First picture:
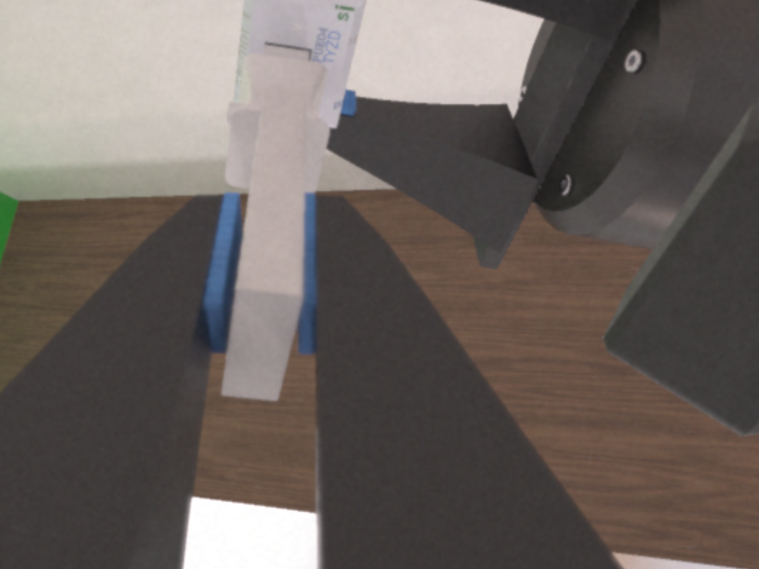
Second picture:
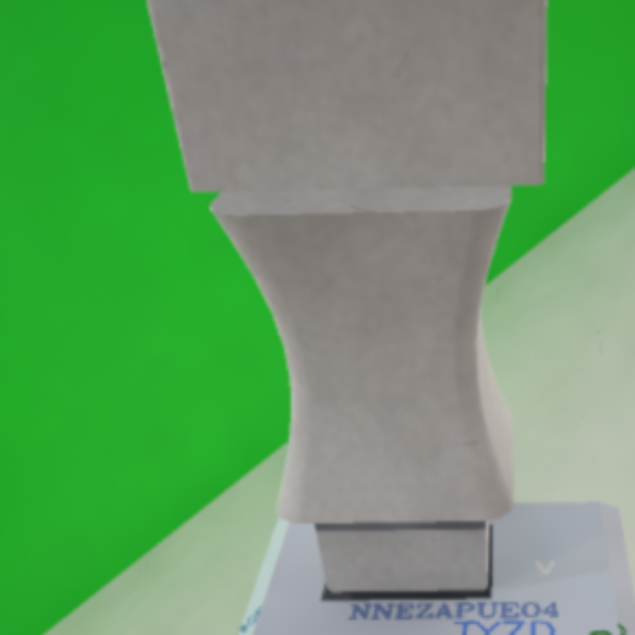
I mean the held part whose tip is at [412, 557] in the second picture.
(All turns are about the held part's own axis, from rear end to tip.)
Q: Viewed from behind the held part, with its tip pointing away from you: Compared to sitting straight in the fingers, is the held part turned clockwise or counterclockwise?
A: clockwise
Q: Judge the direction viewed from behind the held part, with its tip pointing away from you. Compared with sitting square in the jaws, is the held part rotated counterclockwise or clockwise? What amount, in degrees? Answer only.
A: 9.6° clockwise
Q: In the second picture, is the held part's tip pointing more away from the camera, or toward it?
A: away
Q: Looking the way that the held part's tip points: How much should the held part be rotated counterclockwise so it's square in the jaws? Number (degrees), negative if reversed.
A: 9.6
